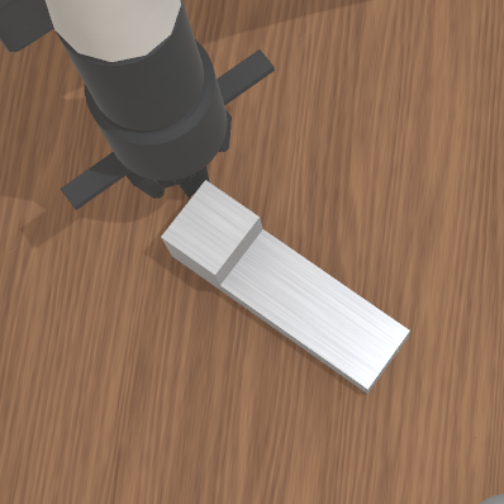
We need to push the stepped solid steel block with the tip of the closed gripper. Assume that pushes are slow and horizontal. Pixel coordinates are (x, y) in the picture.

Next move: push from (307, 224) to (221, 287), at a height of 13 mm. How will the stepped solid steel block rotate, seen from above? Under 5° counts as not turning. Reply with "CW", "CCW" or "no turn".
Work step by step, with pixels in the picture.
In the picture, it goes mostly left.
The center of mass is at (268, 276).
The push's line passes above the center of mass.
Pushing left, above the center of mass, turns it counterclockwise.
Answer: CCW
